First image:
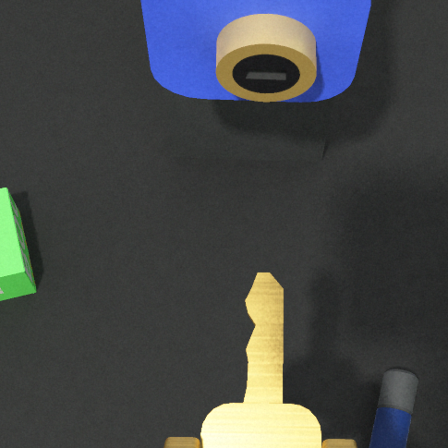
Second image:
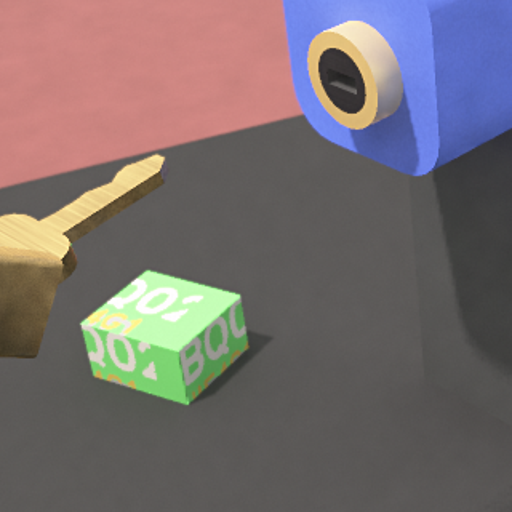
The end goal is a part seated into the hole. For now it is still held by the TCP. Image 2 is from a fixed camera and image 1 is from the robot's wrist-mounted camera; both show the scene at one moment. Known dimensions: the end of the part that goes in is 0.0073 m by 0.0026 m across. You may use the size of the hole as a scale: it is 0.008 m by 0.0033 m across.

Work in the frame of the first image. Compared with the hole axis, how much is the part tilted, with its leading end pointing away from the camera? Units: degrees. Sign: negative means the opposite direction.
-9
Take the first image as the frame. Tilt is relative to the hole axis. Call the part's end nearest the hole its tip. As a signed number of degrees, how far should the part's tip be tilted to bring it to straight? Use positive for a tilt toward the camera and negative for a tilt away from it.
-9°
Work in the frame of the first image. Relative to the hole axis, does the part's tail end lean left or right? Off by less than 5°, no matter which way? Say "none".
none
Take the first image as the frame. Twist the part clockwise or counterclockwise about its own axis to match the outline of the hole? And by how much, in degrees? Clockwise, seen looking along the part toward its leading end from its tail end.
Clockwise, 2°
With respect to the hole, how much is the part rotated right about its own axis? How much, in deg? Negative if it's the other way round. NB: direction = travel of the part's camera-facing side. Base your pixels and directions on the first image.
-2
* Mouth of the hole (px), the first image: (266, 74)
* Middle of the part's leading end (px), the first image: (263, 274)
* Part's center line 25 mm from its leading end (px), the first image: (261, 412)
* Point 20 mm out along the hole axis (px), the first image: (265, 166)
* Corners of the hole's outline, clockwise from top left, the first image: (245, 68), (287, 70), (286, 80), (245, 78)
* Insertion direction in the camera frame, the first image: [0.00, -0.95, 0.30]
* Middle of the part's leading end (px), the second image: (163, 162)
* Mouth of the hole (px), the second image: (342, 81)
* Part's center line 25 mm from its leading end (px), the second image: (43, 239)
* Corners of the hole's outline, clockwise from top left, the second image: (327, 67), (355, 78), (357, 94), (328, 83)
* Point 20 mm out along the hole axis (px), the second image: (260, 117)
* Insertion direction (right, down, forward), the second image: [0.66, -0.43, 0.61]
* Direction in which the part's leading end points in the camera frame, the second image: [0.65, -0.55, 0.52]
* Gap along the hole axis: 41.8 mm
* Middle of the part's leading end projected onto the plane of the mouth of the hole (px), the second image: (342, 81)
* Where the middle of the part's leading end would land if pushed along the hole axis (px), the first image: (266, 74)
